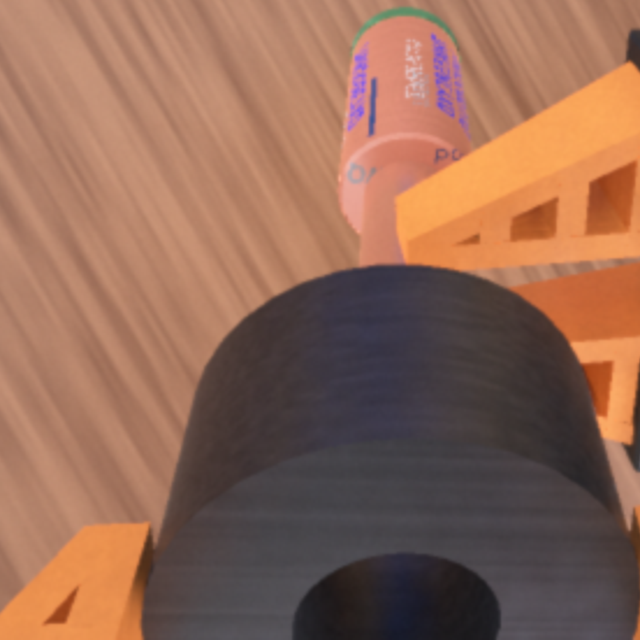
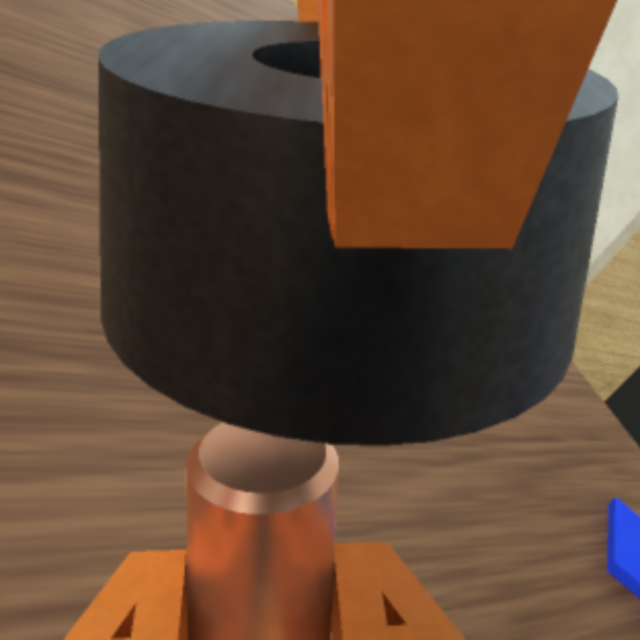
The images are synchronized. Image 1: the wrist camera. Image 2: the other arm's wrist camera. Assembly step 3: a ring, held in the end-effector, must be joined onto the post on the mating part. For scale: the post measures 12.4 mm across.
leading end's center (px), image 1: (394, 426)
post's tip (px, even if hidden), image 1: (411, 376)
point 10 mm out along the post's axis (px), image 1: (412, 451)
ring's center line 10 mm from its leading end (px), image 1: (395, 517)
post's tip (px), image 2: (263, 450)
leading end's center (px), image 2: (336, 303)
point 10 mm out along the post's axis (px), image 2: (265, 339)
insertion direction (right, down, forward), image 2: [-0.04, 0.96, 0.28]
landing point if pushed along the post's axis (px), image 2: (331, 436)
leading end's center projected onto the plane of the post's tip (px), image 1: (394, 335)
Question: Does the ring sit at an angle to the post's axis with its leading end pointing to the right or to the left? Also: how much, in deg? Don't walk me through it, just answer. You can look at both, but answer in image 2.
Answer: left, 2°
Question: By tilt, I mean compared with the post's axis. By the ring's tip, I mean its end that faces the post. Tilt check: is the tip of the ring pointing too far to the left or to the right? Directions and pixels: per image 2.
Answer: left
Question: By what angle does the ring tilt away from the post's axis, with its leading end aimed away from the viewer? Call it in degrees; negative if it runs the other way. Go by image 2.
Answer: 1
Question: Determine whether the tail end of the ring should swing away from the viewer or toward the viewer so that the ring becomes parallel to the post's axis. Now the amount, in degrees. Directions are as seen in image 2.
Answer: away, 1°
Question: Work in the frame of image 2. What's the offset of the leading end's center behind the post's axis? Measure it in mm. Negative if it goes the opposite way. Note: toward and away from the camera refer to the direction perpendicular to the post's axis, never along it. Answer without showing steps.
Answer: 2.0
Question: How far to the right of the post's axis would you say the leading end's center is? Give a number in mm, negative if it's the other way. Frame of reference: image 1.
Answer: -1.7
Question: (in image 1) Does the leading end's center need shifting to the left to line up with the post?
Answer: no
